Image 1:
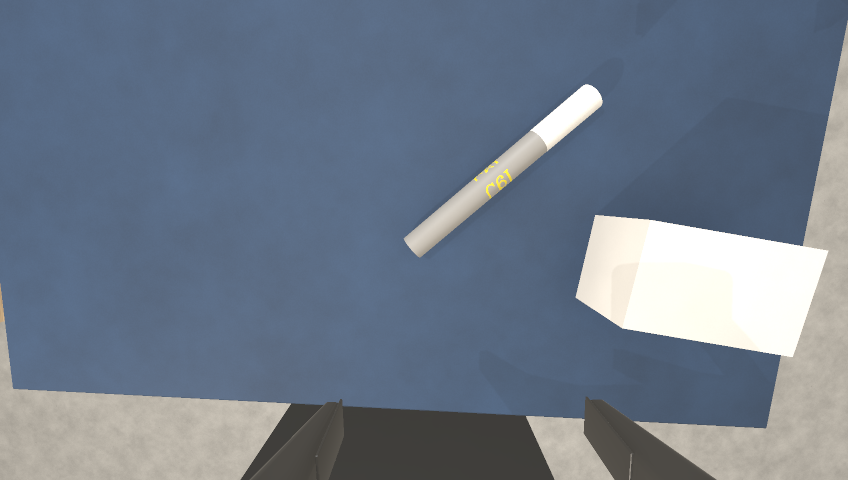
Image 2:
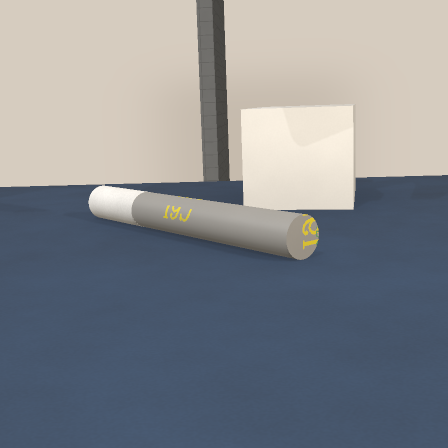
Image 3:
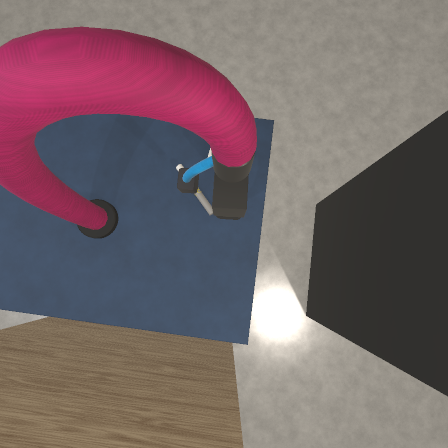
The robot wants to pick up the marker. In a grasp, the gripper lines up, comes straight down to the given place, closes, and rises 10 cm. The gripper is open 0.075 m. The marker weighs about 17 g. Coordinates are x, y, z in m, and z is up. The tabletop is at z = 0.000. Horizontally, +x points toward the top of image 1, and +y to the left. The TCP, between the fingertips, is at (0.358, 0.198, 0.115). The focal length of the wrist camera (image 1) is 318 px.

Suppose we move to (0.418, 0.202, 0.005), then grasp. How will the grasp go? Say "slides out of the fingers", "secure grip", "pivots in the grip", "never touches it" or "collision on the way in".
secure grip

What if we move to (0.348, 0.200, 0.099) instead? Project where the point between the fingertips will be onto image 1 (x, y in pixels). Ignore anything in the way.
(452, 412)

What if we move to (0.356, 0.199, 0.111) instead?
(461, 415)

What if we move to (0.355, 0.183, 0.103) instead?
(502, 402)

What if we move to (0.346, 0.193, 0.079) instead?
(465, 387)
